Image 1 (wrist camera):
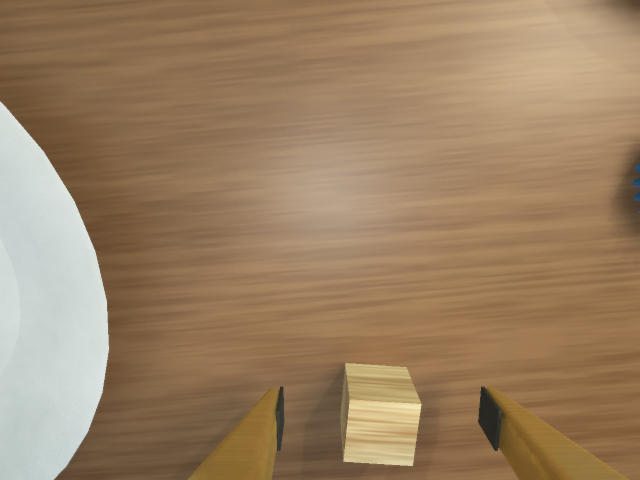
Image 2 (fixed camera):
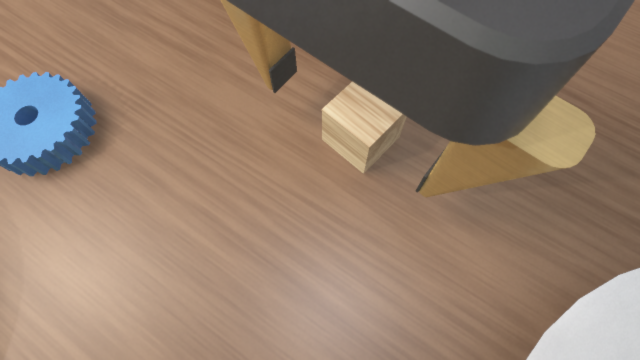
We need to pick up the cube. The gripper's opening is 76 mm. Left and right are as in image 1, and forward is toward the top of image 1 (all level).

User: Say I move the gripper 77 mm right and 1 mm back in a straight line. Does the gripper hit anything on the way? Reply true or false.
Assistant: true
